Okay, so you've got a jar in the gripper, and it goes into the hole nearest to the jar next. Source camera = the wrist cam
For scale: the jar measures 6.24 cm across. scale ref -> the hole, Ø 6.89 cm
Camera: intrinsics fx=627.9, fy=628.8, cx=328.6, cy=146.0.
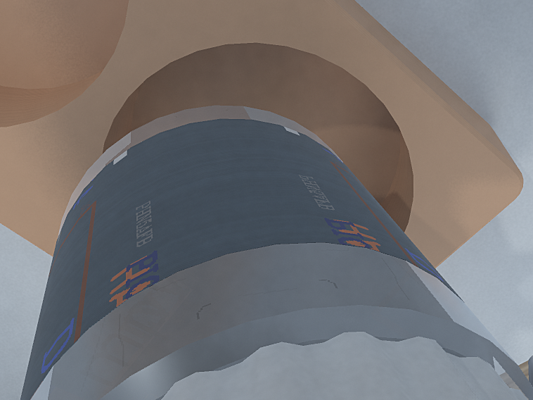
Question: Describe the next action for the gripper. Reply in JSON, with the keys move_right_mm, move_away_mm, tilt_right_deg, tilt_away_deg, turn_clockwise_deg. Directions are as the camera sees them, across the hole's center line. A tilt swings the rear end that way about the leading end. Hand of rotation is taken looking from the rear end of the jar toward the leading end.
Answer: {"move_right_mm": 5.8, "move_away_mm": -8.0, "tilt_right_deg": -14, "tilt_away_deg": 8, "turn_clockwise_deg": 0}
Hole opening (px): (258, 195)
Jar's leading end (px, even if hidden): (219, 246)
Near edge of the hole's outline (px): (292, 47)
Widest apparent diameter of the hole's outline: 314 px
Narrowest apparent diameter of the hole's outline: 274 px
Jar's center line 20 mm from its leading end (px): (233, 298)
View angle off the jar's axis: 29°
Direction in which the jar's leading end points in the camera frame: [-0.28, -0.33, 0.90]
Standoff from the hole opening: 10.4 mm
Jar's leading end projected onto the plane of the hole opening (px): (225, 220)
